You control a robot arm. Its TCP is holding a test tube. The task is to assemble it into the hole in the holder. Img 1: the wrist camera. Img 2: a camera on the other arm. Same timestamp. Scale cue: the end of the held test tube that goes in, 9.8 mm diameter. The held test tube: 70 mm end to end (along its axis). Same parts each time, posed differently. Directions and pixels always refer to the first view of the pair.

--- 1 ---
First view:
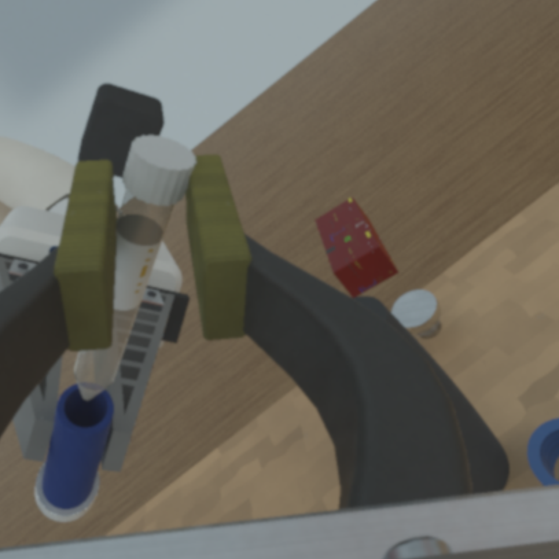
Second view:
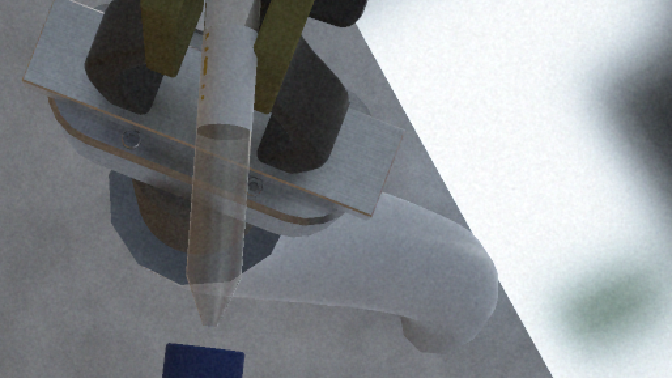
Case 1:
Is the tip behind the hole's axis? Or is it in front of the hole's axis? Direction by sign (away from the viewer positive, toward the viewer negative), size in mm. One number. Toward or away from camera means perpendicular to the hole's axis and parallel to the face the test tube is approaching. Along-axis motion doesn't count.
0.3

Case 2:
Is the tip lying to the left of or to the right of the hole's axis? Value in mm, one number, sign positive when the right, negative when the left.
-0.3

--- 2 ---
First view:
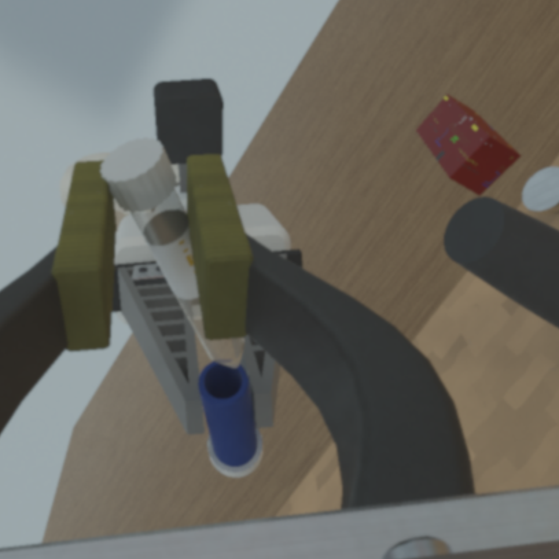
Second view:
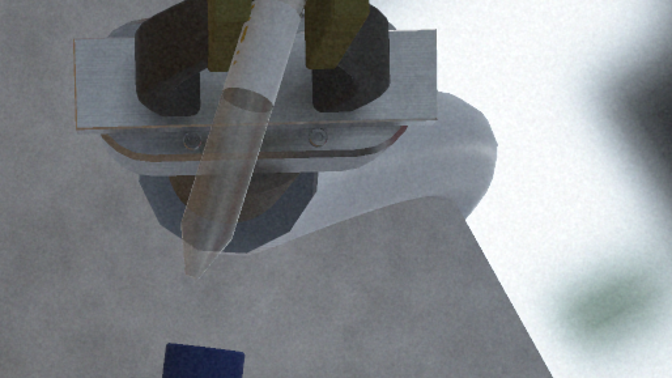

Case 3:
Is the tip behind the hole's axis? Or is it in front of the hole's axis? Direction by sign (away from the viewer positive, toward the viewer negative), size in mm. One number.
-4.1

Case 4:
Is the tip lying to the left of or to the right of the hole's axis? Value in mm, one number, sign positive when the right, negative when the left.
3.9

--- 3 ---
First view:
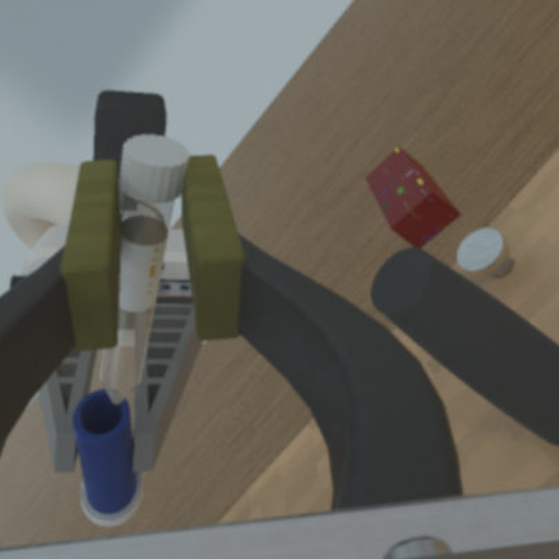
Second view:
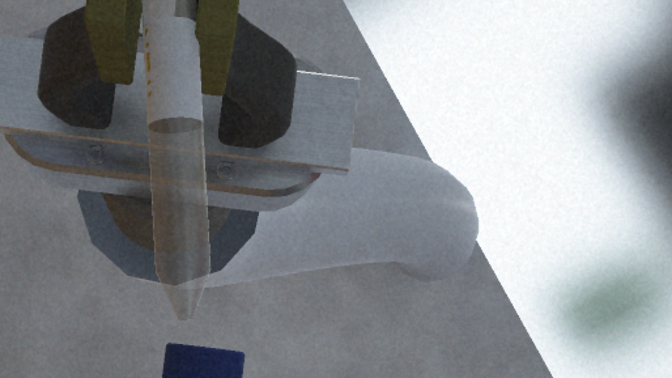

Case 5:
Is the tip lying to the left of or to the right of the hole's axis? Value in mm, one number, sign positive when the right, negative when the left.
4.1

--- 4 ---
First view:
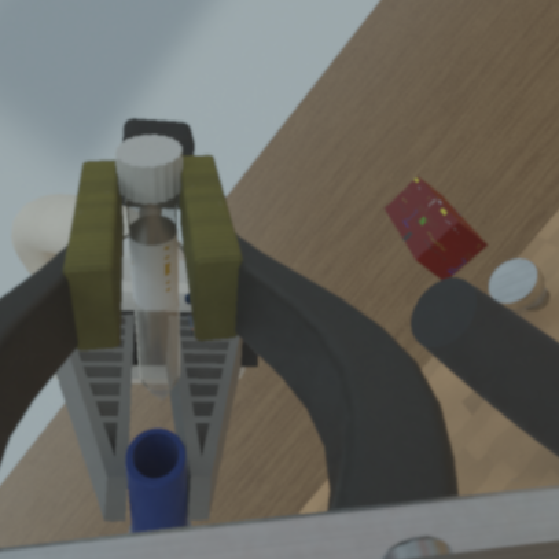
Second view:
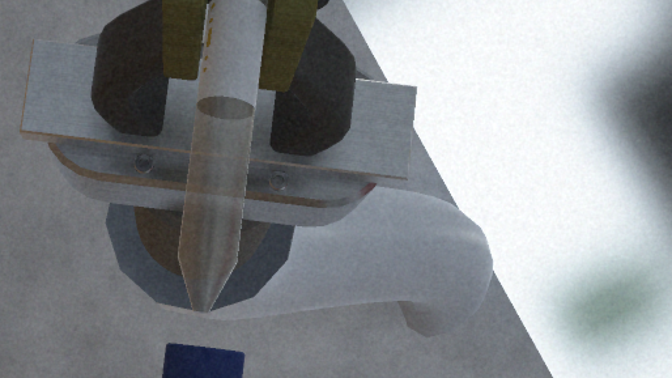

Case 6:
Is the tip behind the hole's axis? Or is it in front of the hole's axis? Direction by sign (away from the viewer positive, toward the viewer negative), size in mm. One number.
11.2

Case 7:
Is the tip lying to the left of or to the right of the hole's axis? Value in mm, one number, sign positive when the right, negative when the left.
2.0
